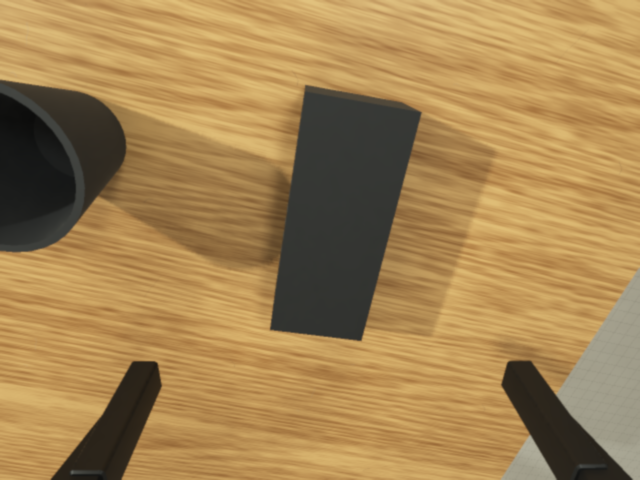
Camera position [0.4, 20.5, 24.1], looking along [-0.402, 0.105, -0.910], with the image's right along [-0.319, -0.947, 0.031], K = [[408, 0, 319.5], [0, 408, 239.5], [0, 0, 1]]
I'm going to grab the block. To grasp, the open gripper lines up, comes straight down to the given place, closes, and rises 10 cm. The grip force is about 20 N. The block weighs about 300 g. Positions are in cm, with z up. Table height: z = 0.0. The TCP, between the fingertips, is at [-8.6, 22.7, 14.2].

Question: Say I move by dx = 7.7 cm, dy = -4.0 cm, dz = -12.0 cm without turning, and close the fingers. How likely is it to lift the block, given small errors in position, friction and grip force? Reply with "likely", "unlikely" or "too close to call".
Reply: unlikely

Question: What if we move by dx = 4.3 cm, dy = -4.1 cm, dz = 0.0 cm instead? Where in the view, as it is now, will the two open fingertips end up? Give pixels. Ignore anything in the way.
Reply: [224, 209] and [632, 214]

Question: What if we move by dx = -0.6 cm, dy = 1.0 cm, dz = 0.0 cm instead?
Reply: [140, 396] and [475, 395]

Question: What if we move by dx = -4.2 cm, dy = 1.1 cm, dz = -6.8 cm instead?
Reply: [223, 343] and [434, 343]

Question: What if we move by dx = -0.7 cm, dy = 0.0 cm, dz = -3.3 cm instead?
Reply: [196, 325] and [469, 326]
